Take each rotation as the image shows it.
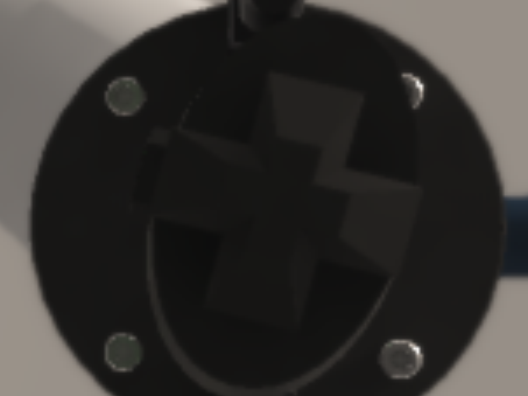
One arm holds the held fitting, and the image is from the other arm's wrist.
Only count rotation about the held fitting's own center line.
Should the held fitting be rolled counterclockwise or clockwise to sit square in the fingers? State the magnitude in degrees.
15° counterclockwise
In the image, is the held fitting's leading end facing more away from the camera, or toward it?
toward
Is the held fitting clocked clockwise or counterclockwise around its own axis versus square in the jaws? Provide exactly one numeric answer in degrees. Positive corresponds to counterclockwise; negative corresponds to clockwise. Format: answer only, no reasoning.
-15
